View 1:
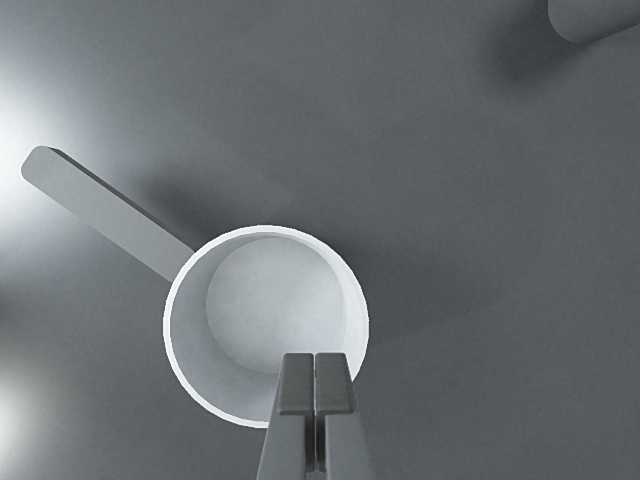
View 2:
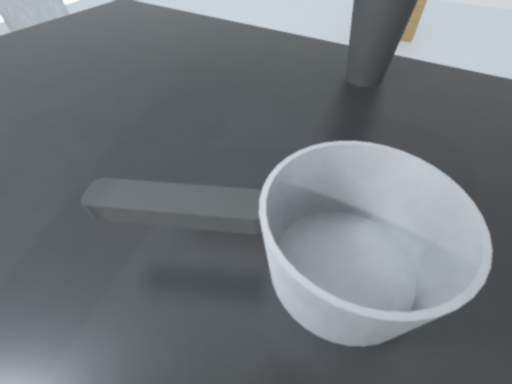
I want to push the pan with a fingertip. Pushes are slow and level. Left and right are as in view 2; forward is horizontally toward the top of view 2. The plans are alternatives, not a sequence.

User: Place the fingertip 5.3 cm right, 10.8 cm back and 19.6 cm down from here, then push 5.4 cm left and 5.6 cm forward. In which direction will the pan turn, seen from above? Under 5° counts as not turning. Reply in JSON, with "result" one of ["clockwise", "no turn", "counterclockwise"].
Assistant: {"result": "no turn"}

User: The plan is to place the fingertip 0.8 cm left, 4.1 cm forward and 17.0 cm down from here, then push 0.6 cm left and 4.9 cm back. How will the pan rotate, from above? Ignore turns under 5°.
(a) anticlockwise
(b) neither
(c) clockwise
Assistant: b

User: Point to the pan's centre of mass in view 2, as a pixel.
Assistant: (339, 245)

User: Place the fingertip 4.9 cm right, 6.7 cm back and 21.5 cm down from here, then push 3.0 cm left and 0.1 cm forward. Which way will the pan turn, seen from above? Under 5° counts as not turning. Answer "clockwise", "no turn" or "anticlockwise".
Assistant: clockwise

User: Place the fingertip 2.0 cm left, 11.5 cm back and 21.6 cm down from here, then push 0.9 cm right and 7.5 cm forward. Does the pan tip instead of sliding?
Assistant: No.

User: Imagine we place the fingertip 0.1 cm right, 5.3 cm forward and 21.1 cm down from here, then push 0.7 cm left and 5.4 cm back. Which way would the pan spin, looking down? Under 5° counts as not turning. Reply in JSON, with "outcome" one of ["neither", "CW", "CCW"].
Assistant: {"outcome": "neither"}

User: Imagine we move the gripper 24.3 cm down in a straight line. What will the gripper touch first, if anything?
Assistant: The pan

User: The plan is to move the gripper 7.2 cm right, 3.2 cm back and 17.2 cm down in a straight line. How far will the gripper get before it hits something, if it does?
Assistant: All the way

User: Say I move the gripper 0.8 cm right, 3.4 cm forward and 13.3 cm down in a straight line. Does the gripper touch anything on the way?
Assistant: No.
